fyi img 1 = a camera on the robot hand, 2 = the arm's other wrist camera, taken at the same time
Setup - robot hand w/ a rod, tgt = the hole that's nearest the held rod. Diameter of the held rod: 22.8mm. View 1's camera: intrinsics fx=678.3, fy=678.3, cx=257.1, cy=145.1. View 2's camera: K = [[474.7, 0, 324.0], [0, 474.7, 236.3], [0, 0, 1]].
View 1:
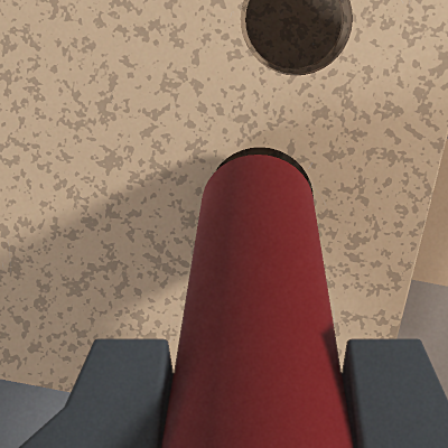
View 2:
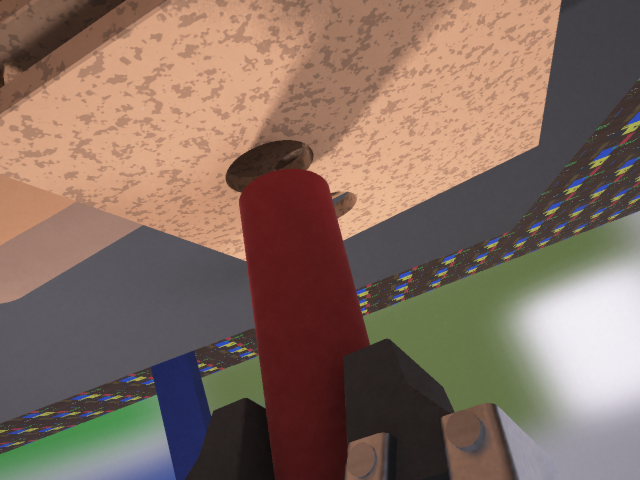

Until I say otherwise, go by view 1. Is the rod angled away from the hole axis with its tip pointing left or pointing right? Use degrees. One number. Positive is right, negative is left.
-1
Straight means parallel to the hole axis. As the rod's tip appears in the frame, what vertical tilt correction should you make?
Tip tilted down
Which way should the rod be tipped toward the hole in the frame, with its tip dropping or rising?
dropping
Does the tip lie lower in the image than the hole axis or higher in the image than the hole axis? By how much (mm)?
1.1 mm higher
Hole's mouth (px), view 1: (260, 199)
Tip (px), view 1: (257, 205)
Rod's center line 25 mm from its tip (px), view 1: (257, 276)
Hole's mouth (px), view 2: (270, 168)
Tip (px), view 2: (285, 199)
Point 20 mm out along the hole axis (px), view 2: (295, 237)
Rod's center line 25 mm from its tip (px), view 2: (302, 288)
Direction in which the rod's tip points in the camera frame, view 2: [-0.20, -0.83, 0.52]
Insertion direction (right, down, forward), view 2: [-0.34, -0.87, 0.34]
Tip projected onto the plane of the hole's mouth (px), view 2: (273, 169)
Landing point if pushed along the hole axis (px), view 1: (258, 194)
